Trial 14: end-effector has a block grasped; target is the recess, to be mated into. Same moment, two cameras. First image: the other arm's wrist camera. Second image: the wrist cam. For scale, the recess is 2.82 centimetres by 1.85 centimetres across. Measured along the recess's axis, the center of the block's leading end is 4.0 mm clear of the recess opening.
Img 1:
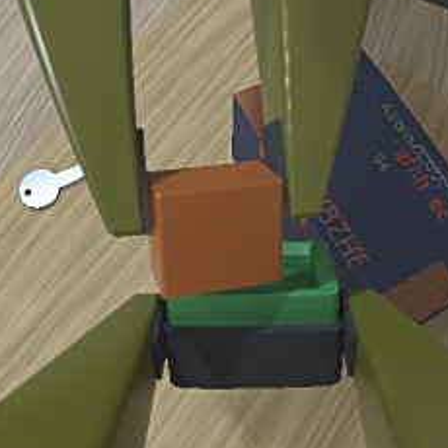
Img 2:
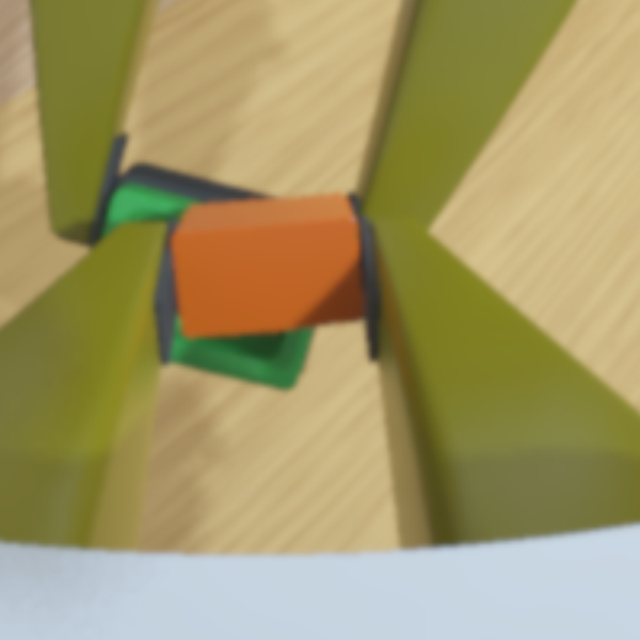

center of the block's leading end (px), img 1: x=214, y=274
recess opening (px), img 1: x=252, y=265
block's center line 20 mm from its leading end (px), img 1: x=211, y=180
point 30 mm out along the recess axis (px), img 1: x=249, y=134
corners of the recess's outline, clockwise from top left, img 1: x=194, y=249, x=312, y=246, x=320, y=284, x=185, y=286
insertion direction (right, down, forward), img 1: [0.01, 0.96, 0.28]
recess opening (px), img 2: x=205, y=295
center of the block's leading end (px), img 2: x=270, y=245
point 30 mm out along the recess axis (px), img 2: x=192, y=357
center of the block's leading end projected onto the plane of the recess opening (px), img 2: x=270, y=239
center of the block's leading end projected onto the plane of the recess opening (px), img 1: x=215, y=291
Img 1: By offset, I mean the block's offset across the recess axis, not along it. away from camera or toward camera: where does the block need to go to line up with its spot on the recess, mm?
away from camera, 10.9 mm
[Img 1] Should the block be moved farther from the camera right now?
Yes
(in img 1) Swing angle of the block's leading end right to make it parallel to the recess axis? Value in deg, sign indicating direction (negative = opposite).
1.3
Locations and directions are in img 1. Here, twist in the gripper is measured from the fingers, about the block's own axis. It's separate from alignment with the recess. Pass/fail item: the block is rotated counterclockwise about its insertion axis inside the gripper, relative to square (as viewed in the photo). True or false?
True
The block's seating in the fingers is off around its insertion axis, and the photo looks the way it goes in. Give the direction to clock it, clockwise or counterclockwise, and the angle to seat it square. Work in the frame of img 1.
clockwise, 4.4°
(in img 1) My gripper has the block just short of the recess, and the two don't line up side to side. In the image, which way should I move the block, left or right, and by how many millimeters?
Right, 8.2 mm
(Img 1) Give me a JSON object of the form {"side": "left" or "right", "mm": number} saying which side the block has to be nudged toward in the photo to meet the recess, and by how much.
{"side": "right", "mm": 8.2}
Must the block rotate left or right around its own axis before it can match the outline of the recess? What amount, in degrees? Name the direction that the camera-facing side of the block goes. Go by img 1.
left, 19.9°
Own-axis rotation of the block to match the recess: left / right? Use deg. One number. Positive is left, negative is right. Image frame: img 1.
19.9
